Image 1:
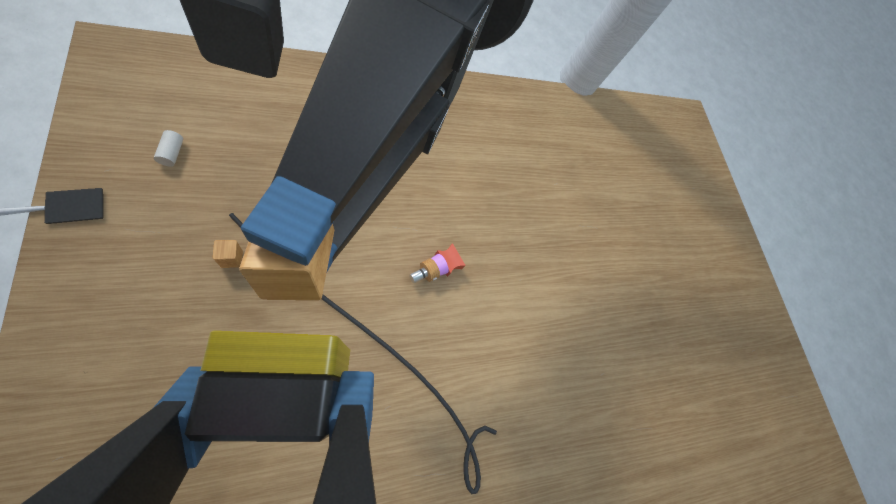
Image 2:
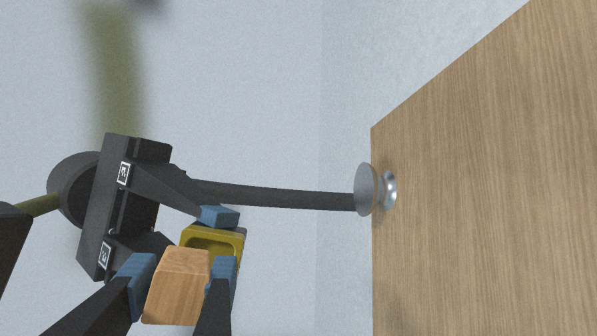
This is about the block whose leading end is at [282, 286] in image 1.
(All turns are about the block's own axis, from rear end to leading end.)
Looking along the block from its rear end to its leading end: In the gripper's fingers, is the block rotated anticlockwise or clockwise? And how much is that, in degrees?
clockwise, 11 degrees
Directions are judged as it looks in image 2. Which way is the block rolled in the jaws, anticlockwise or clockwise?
clockwise
